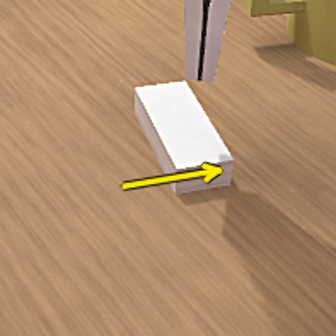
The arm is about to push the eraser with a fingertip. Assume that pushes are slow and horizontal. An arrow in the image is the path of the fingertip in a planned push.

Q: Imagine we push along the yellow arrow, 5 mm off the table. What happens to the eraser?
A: It slides, and turns counterclockwise by about 45° (seen from above).
